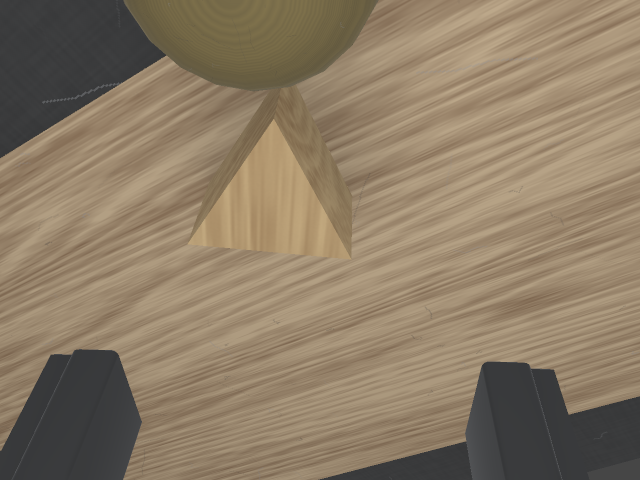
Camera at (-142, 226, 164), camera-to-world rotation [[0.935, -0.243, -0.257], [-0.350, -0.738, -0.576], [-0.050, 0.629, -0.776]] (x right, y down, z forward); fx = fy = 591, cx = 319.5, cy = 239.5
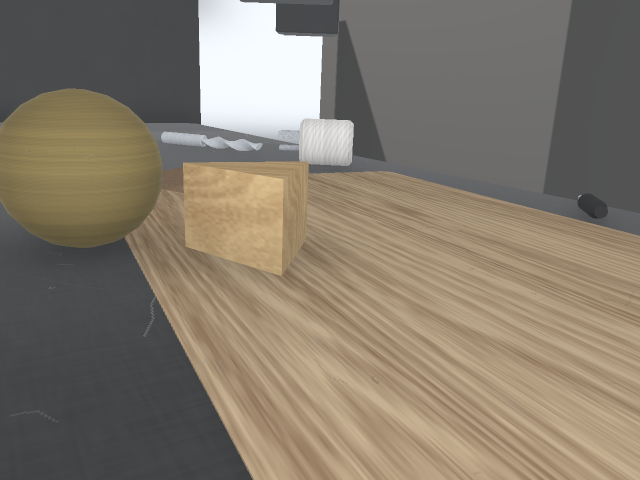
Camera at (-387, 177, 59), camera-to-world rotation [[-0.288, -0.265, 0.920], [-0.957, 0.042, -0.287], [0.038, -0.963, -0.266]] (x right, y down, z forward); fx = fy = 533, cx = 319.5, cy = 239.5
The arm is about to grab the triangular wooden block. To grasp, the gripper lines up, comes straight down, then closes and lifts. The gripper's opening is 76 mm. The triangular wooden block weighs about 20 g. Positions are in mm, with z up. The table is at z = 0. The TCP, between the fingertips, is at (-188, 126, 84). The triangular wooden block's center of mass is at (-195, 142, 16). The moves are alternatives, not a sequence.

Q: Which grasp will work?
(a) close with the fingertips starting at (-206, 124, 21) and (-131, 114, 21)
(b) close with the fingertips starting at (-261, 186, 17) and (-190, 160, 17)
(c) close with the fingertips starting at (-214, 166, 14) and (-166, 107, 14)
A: (c)

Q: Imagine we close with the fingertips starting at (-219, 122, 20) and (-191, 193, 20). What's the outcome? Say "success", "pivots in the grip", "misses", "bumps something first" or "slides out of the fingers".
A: bumps something first
